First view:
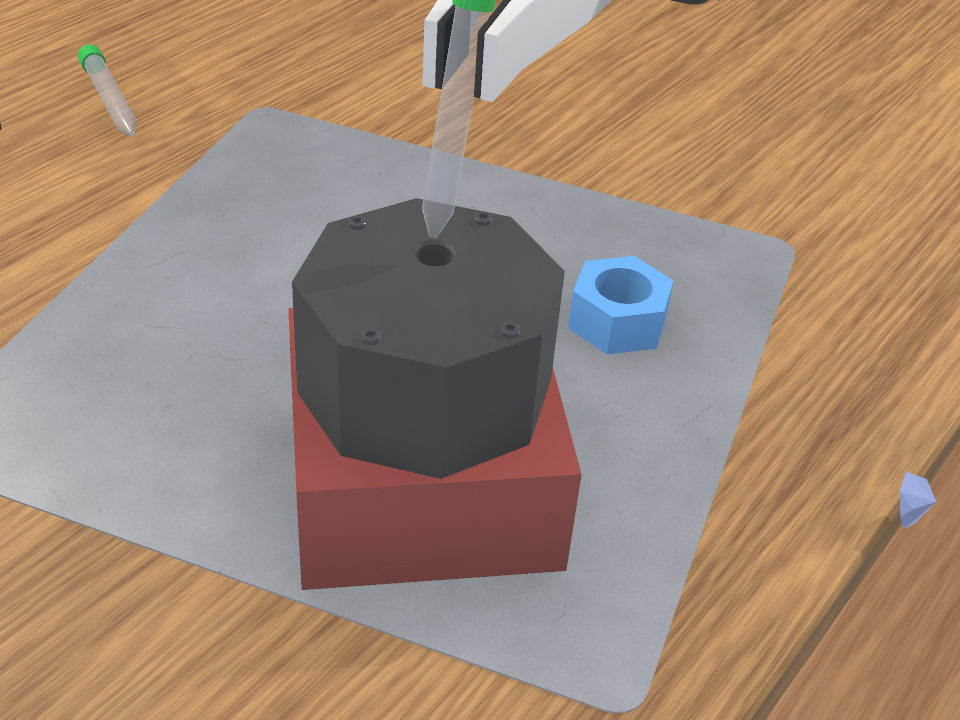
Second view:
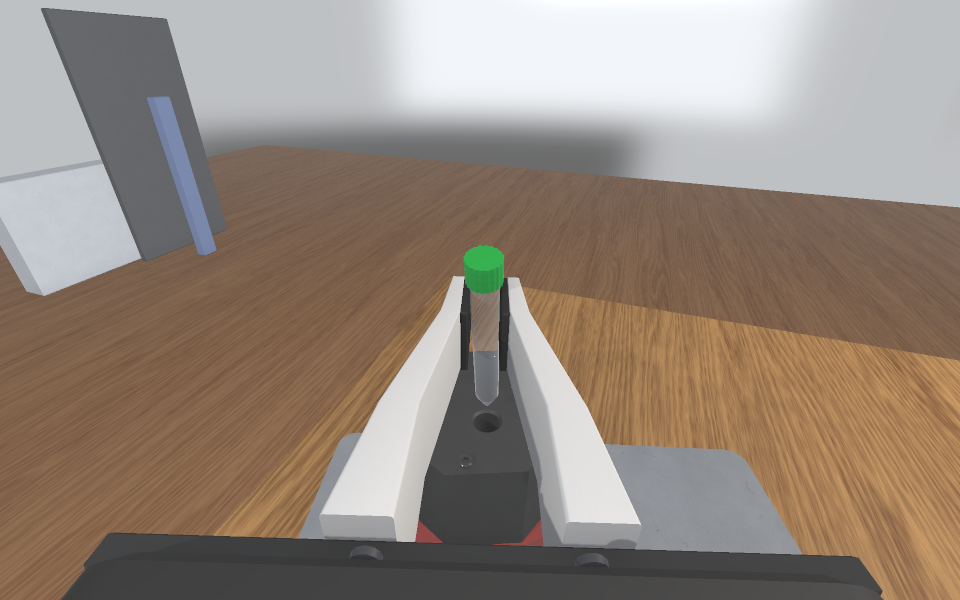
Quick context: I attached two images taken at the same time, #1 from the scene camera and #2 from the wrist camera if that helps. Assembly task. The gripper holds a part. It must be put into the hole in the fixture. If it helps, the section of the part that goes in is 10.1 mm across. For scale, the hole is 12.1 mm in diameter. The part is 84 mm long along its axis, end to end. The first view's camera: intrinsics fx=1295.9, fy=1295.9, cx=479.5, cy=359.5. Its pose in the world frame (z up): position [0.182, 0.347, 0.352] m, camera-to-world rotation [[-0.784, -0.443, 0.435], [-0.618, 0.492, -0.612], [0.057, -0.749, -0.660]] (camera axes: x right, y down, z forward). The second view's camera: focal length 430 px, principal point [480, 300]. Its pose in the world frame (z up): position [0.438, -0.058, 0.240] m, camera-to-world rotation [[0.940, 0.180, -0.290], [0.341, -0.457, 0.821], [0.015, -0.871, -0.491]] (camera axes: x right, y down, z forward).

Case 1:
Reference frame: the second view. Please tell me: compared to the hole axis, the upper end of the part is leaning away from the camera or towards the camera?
Towards
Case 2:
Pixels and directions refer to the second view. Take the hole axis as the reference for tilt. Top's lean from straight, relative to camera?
15° toward the camera.
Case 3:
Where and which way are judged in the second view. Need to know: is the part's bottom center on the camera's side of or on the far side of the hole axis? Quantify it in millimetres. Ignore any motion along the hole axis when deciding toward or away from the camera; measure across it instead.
2.5 mm to the far side
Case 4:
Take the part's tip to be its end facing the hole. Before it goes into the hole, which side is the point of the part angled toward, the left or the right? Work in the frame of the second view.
It's angled toward the right.
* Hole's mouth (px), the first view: [434, 252]
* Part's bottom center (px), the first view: [433, 236]
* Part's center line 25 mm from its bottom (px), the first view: [445, 163]
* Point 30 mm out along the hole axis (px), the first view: [438, 175]
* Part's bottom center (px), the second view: [487, 403]
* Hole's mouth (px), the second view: [486, 420]
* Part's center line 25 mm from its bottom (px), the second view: [486, 370]
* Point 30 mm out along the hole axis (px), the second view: [488, 368]
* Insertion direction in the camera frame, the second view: [-0.02, 0.87, 0.49]
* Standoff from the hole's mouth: 8.2 mm
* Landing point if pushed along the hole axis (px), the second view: [486, 416]
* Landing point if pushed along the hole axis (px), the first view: [432, 257]
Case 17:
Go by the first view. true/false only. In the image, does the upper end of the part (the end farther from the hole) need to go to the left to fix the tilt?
true
